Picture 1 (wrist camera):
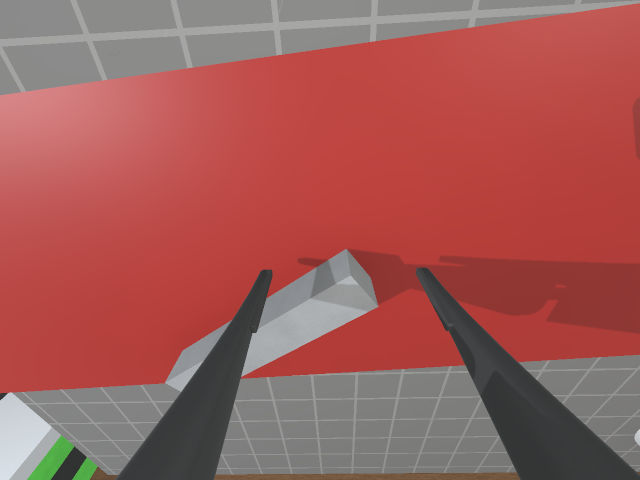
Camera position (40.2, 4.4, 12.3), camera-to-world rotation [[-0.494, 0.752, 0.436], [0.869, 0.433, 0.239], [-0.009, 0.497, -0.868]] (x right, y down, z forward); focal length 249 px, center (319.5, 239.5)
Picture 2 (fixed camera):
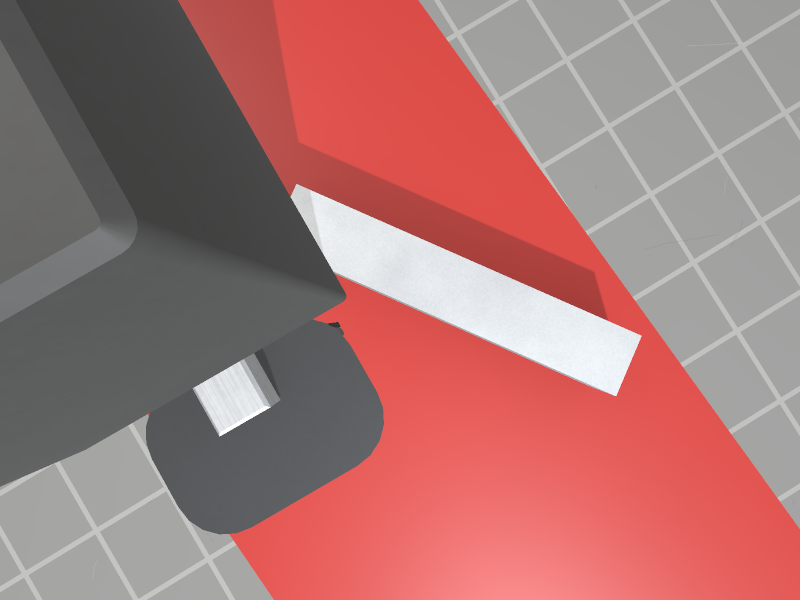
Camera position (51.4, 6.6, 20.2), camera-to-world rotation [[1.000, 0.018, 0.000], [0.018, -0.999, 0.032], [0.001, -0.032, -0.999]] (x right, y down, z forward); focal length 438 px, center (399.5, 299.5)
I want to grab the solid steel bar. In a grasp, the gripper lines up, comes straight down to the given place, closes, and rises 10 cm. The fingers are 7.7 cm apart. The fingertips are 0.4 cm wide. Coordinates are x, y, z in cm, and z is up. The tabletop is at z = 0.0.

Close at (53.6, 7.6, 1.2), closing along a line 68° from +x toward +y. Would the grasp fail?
No.
